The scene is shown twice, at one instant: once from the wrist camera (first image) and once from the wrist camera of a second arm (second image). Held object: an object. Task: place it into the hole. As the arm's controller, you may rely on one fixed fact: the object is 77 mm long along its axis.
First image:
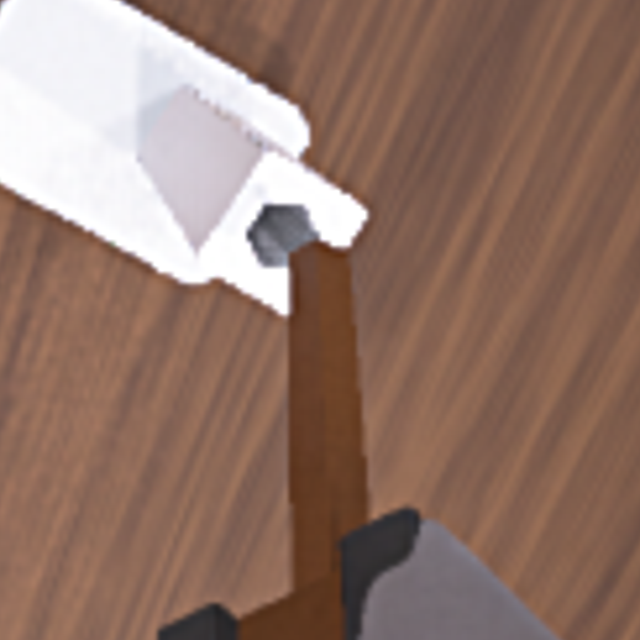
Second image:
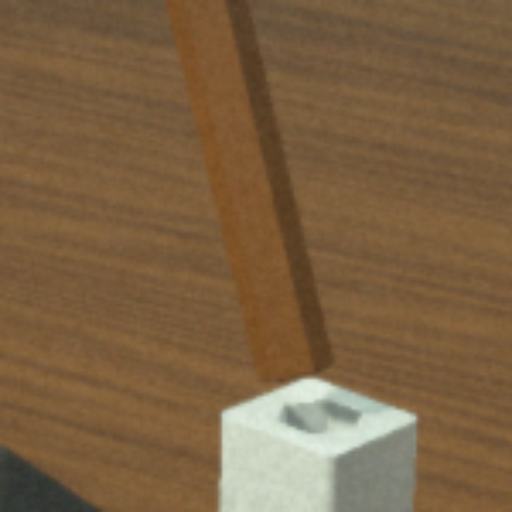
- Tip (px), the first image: [319, 265]
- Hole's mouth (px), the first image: [282, 236]
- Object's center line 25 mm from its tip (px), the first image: [325, 402]
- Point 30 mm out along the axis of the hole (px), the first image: [351, 311]
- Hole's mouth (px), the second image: [320, 416]
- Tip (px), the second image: [296, 373]
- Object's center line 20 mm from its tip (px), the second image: [250, 180]
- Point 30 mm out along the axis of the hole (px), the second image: [329, 137]
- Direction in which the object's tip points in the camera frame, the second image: [0.21, 0.96, 0.17]
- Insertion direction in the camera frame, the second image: [-0.08, 0.92, 0.38]
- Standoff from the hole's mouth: 5.8 mm
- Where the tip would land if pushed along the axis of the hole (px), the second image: [295, 425]
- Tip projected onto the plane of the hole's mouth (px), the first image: [307, 253]
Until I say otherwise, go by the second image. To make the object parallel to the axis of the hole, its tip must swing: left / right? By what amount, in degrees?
Left, 15°
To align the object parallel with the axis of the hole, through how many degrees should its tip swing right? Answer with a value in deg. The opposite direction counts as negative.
-15
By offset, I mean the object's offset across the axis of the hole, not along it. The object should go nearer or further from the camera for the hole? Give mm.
Further, 2.6 mm.
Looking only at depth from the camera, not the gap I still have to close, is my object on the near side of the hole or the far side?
It's on the near side.
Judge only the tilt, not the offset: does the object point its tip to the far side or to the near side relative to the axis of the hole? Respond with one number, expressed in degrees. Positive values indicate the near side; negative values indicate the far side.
14
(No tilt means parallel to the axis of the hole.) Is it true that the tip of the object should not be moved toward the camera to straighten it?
Yes
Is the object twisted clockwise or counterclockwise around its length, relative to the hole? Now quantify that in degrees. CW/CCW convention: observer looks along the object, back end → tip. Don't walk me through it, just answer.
Clockwise, 19°
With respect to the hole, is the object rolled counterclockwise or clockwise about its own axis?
Clockwise
